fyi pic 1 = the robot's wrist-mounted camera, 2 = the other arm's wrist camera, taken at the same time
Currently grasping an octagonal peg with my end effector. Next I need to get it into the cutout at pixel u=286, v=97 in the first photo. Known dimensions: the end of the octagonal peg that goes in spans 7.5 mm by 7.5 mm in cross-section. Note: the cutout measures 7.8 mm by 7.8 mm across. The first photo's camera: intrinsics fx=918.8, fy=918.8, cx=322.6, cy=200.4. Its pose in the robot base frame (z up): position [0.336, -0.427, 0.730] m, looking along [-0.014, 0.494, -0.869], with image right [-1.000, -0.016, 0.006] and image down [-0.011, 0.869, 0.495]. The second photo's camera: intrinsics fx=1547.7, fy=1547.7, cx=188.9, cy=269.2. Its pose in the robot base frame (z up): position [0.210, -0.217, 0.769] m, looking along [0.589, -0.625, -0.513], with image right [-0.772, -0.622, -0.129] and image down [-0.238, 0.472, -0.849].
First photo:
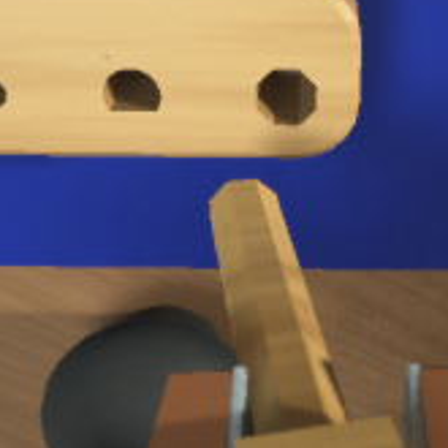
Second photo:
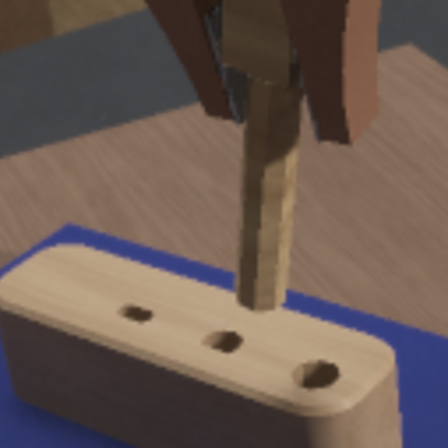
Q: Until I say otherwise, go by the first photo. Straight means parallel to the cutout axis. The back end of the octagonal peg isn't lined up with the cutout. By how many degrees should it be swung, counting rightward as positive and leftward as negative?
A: -11°

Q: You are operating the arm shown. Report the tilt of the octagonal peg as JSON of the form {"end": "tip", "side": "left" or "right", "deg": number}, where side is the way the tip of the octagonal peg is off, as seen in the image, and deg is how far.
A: {"end": "tip", "side": "left", "deg": 11}

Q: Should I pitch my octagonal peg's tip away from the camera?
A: No.

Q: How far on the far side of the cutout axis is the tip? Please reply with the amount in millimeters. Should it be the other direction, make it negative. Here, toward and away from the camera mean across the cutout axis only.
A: 6.7
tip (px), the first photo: [243, 209]
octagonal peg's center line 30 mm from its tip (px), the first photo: [286, 377]
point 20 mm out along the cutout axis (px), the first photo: [281, 170]
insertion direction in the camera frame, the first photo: [-0.01, -0.49, 0.87]
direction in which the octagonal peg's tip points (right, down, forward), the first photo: [-0.20, -0.48, 0.86]
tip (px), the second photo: [259, 296]
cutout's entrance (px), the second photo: [315, 374]
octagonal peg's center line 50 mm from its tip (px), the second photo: [280, 11]
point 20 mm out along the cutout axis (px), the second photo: [304, 270]
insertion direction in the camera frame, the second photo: [0.13, 0.85, 0.51]
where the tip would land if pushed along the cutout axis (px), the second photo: [271, 387]
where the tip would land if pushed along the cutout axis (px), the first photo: [252, 141]

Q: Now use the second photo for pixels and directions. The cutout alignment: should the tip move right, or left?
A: right

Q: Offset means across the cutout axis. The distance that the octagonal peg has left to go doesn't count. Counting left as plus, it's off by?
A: 7.4 mm

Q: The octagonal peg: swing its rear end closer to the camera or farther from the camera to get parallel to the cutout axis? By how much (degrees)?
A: farther, 7 degrees

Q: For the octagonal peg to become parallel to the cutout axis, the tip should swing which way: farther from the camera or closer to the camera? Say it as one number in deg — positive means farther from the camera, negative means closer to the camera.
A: -7
